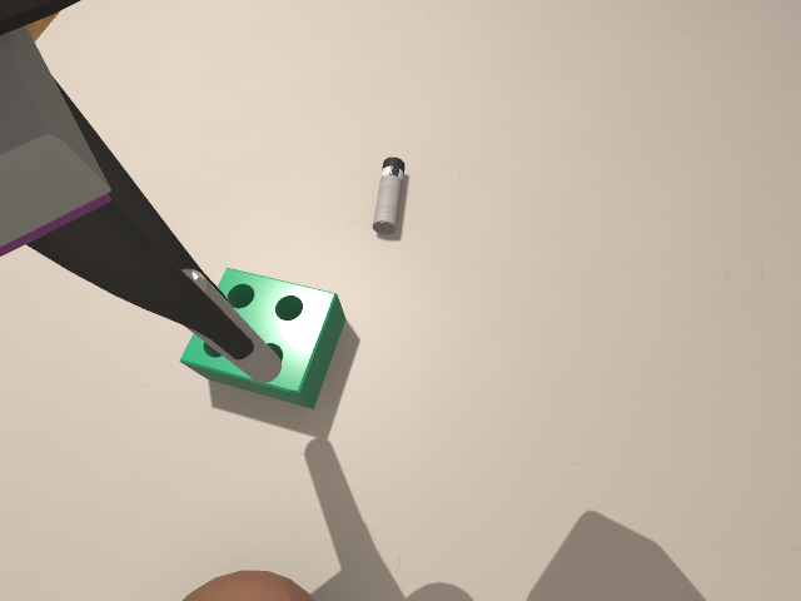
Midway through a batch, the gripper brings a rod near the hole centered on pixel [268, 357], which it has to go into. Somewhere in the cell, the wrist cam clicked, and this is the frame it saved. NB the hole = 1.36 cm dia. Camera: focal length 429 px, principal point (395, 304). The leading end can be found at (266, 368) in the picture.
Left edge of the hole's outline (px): (253, 357)
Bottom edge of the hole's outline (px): (266, 371)
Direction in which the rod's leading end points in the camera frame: [0.05, 0.42, 0.90]
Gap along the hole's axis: 20 mm
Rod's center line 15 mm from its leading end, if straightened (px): (254, 356)
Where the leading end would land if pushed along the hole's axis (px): (280, 381)

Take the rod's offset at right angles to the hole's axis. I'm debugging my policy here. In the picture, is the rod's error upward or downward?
Downward

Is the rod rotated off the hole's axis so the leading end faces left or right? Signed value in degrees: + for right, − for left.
0
